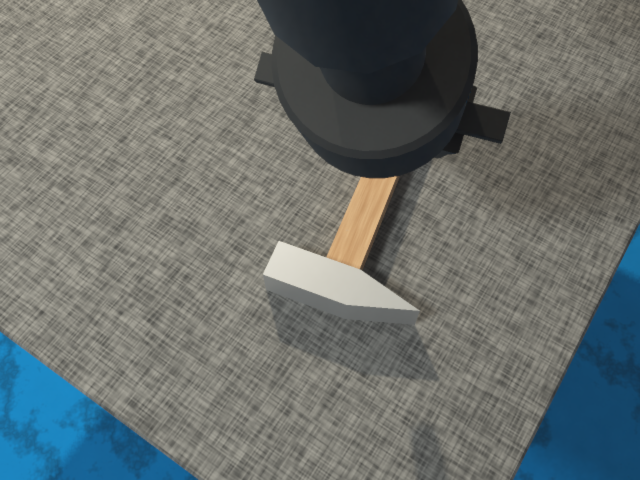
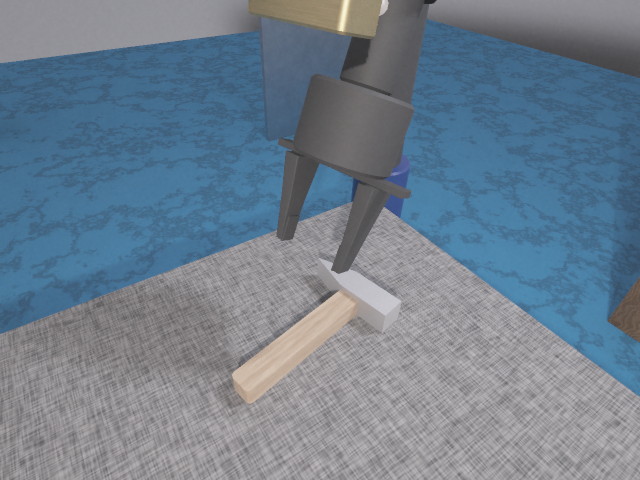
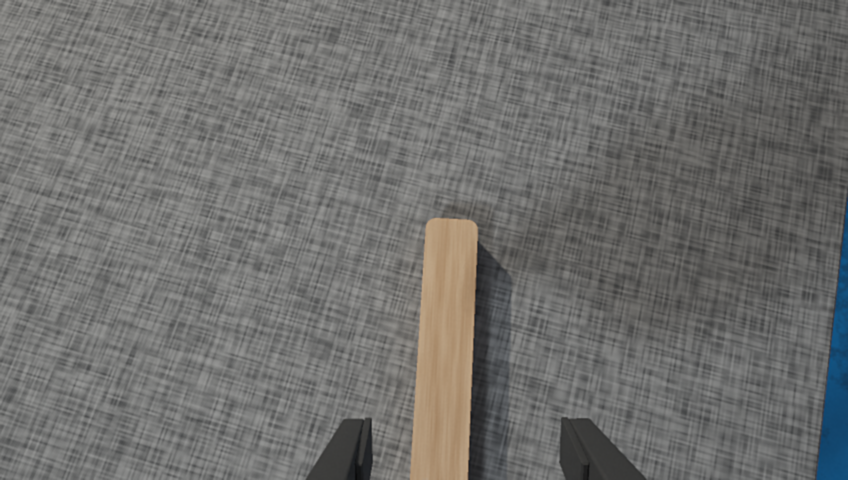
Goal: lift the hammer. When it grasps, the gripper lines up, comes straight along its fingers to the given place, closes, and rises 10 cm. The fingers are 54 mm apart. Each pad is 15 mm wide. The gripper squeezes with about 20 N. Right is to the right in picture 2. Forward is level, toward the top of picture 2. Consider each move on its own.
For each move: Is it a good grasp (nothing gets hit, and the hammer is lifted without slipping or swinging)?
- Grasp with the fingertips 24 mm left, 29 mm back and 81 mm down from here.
No.
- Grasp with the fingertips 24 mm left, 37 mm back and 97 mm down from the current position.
No.
